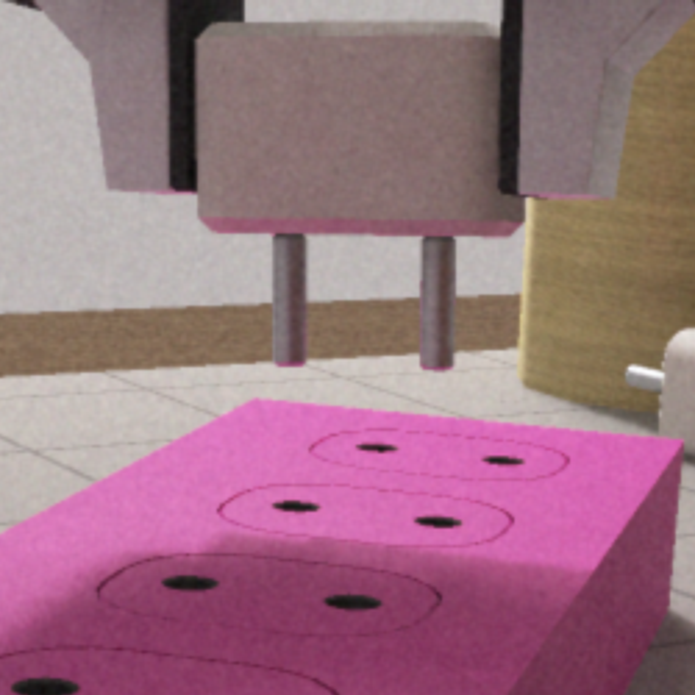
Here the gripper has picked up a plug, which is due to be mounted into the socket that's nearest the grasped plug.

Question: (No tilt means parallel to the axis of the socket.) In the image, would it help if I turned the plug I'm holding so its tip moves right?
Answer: No

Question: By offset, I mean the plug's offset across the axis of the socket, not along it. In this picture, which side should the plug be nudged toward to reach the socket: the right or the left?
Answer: It should be nudged toward the right.

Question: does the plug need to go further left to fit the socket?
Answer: no

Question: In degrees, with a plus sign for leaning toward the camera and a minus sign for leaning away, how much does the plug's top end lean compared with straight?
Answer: -6.6°

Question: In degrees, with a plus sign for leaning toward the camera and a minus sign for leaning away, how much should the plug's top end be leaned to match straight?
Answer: +6.6°

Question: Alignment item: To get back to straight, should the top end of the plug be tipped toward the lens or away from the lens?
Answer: The top end should be tipped 6.6° toward the lens.
